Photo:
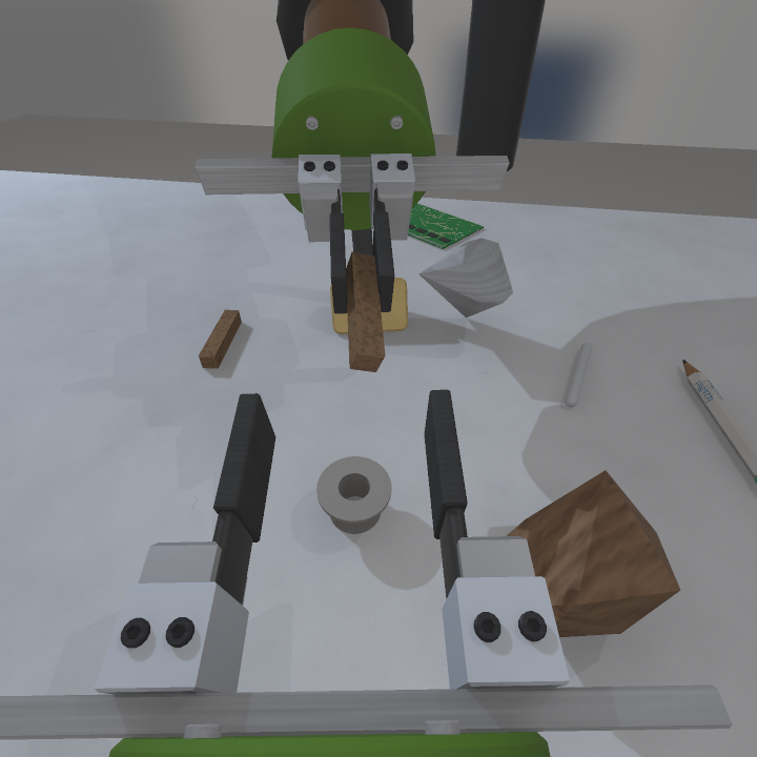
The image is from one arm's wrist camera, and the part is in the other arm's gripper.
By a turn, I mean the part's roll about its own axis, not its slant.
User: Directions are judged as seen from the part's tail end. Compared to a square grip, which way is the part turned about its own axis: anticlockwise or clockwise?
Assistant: anticlockwise
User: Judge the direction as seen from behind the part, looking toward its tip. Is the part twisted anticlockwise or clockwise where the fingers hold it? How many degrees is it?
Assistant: anticlockwise, 17°
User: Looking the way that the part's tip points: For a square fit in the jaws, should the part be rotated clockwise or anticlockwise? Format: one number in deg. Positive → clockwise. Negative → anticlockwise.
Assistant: +17
